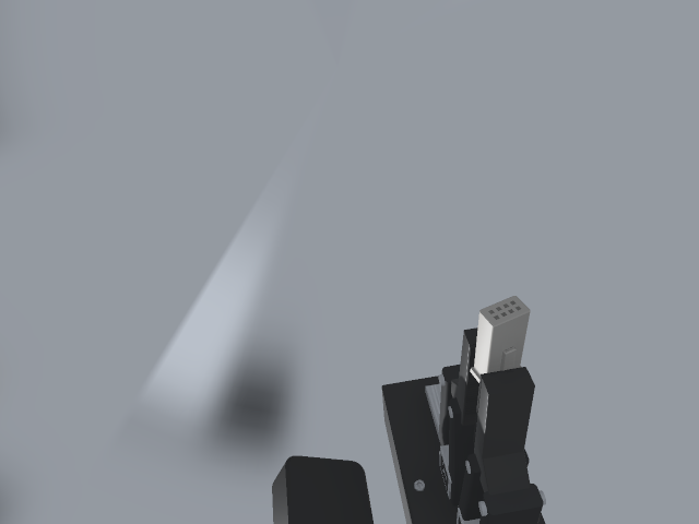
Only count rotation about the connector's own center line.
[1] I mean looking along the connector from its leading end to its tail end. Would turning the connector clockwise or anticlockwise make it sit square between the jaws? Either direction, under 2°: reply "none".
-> Clockwise
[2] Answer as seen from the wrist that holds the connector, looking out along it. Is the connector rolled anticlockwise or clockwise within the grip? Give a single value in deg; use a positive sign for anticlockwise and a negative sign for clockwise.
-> -16
